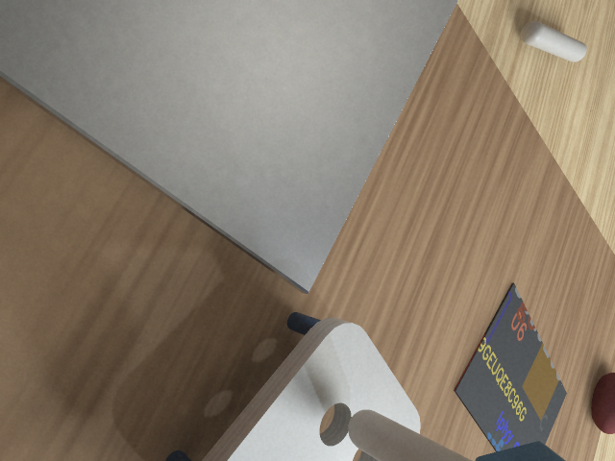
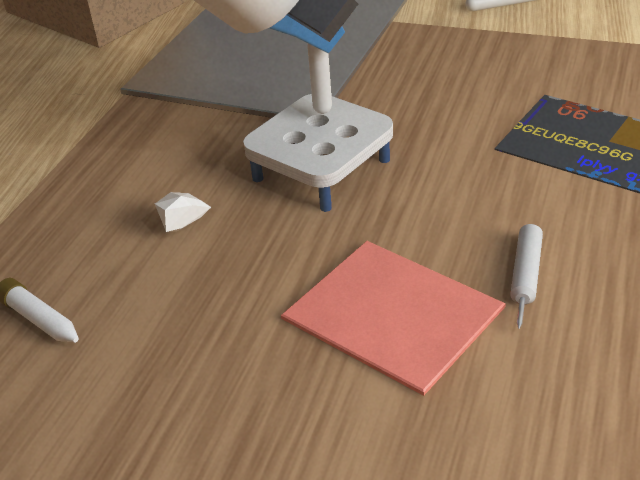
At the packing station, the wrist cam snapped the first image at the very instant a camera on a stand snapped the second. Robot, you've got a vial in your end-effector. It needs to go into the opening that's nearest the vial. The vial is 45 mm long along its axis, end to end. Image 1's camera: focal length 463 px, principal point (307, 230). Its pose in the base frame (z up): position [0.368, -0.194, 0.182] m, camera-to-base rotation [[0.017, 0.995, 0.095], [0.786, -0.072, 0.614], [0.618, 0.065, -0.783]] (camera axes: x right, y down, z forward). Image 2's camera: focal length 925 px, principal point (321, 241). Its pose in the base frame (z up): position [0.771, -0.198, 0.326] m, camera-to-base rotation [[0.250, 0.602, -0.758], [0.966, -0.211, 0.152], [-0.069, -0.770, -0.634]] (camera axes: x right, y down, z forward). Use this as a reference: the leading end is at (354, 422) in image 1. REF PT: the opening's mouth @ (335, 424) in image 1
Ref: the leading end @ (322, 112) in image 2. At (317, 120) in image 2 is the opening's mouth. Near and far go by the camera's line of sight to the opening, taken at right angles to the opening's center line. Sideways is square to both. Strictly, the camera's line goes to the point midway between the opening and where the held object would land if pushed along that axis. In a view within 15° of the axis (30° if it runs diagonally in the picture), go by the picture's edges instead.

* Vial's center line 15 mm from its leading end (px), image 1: (404, 450)
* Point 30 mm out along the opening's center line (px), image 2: (312, 60)
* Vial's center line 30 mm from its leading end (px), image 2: (318, 52)
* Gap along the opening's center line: 3 mm
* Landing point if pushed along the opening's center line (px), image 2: (323, 118)
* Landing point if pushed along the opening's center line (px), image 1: (344, 417)
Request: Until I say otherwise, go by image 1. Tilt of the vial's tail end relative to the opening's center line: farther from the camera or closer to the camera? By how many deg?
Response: 0°
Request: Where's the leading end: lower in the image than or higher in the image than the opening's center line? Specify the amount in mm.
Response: Higher, 2 mm
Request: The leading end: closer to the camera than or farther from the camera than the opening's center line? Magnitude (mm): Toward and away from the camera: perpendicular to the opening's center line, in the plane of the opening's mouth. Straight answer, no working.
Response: Farther, 2 mm
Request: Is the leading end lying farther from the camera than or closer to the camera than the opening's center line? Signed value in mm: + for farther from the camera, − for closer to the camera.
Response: 2
